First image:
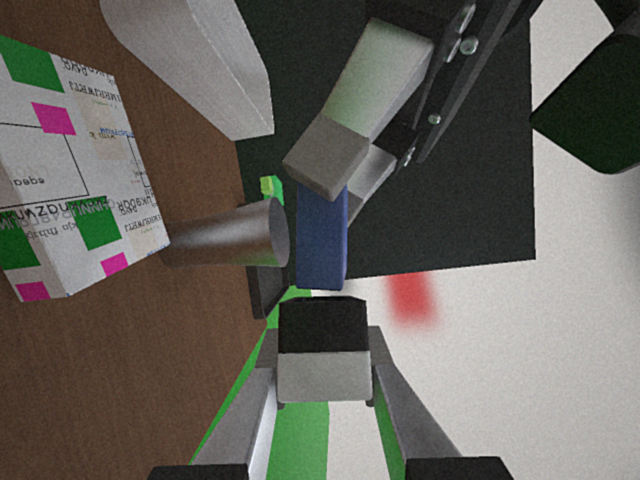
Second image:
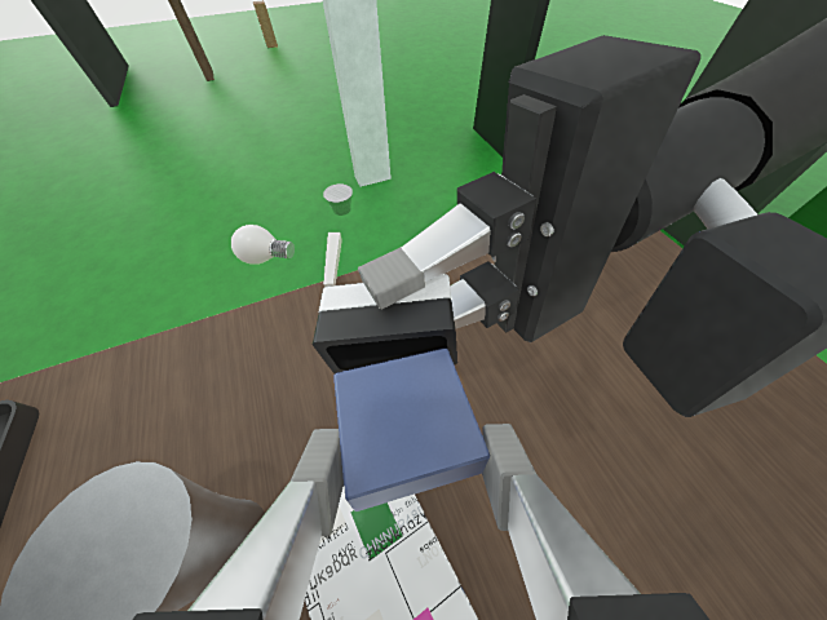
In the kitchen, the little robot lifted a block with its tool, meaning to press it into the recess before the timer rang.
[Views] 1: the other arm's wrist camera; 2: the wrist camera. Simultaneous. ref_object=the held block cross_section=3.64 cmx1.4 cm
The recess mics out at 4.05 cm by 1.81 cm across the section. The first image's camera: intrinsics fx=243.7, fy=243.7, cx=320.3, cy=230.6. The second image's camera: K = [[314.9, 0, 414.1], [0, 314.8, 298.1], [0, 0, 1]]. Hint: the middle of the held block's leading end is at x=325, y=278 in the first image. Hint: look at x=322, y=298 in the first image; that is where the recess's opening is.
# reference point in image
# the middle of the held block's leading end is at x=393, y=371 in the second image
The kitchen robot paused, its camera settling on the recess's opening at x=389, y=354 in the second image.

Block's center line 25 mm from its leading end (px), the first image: x=326, y=209
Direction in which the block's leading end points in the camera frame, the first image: [-0.02, 1.00, 0.01]
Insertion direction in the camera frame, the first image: [0.03, 0.97, -0.22]
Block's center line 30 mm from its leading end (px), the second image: x=416, y=468
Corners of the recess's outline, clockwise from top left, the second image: x=323, y=346, x=446, y=334, x=449, y=361, x=340, y=371
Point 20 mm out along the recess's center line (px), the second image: x=387, y=412
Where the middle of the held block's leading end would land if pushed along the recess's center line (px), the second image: x=393, y=352
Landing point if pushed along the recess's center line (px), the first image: x=326, y=298
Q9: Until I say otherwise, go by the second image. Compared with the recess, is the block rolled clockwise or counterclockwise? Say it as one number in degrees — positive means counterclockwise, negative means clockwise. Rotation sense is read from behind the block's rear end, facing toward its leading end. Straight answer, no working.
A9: -8
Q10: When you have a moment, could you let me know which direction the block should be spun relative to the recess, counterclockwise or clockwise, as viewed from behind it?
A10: Counterclockwise
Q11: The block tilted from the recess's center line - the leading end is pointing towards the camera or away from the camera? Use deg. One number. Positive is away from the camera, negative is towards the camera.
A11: 6
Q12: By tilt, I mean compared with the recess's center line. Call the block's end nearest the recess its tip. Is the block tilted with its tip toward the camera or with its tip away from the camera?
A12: It's tilted 6° with its tip away from the camera.
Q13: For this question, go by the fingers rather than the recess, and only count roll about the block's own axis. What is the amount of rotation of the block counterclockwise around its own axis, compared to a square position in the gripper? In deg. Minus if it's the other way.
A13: 1
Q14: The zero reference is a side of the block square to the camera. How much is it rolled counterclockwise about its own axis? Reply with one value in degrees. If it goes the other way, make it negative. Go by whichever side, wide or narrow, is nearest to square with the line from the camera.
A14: -4
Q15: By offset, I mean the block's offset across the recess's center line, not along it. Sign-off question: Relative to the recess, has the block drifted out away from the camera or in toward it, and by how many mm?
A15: In toward the camera, 1.7 mm
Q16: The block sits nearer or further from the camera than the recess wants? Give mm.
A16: Nearer, 1.7 mm.
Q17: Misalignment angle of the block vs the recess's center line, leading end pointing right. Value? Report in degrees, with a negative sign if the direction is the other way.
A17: -13
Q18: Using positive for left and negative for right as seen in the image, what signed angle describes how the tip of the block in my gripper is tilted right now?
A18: 13°
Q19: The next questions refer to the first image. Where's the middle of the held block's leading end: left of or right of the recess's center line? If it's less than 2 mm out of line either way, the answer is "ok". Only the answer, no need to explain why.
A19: ok
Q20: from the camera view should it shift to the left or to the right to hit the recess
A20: to the left
